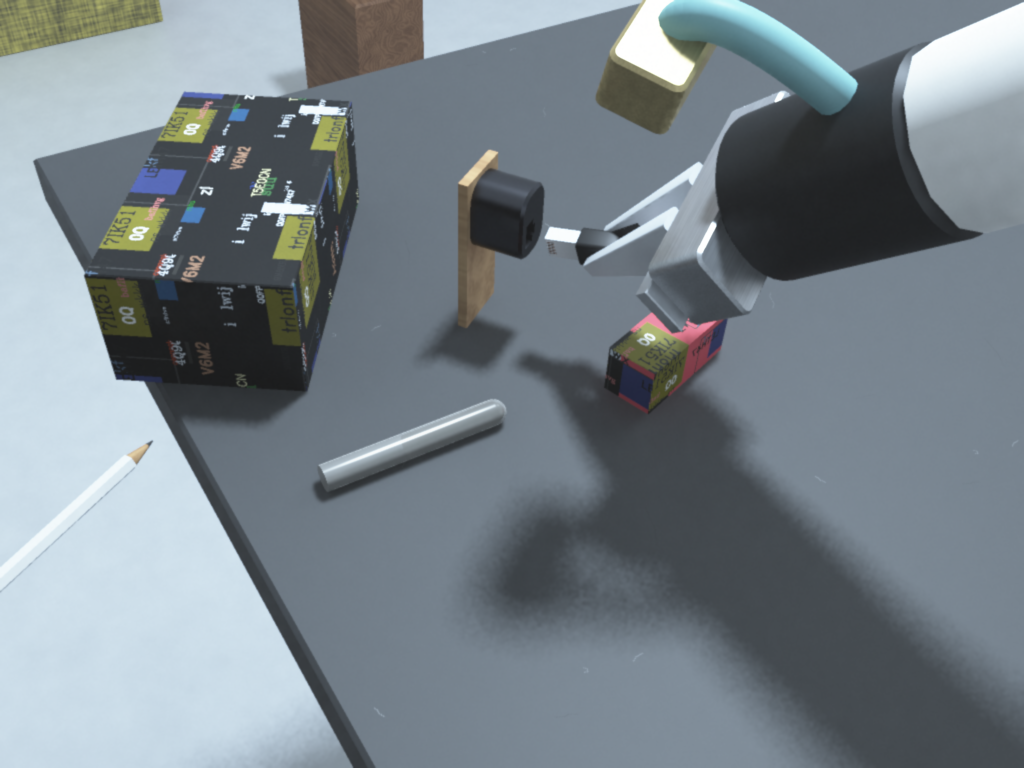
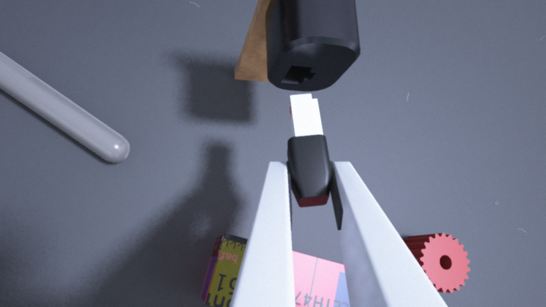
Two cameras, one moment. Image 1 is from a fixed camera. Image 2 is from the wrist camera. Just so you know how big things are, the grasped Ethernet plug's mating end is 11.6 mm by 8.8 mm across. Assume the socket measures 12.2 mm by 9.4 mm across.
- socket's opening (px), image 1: (529, 234)
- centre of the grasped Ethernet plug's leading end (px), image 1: (549, 241)
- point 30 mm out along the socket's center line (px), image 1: (592, 253)
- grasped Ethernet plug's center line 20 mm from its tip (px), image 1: (592, 247)
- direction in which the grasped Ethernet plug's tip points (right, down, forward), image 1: [-0.91, -0.18, 0.38]
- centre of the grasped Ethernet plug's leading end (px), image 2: (299, 103)
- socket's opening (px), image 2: (296, 75)
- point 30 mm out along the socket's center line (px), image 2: (301, 163)
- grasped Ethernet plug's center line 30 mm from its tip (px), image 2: (312, 190)
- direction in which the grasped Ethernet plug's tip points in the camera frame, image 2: [-0.10, -0.91, 0.40]
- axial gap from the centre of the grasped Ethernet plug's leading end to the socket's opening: 9.3 mm
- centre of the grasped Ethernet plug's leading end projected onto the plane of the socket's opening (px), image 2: (298, 77)
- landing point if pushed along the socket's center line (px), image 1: (530, 235)
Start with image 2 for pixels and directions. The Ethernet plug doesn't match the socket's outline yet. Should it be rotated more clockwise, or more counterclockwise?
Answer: It should be rotated more clockwise.
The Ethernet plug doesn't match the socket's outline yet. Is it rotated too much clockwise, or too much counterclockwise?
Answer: It's rotated too much counterclockwise.
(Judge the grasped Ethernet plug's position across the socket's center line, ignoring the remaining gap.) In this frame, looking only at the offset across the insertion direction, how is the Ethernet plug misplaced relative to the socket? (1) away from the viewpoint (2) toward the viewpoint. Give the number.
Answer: 1
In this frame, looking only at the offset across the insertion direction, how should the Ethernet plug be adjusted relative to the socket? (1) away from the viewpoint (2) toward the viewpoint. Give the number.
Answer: 2
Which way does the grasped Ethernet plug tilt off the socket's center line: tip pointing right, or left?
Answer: left
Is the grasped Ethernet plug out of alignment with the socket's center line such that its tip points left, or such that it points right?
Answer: left
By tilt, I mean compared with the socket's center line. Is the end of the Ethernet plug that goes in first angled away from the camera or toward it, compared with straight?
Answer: away
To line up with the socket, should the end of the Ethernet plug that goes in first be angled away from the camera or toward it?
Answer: toward
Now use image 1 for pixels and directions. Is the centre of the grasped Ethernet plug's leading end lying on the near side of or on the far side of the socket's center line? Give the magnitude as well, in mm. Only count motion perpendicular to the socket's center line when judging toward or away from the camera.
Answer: far side, 1.9 mm
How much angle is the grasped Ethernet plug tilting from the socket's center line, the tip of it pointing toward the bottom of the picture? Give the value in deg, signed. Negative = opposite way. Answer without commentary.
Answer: 8
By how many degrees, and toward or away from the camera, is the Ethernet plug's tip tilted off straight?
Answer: 5 degrees, away from the camera.
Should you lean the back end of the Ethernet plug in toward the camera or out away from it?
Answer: away
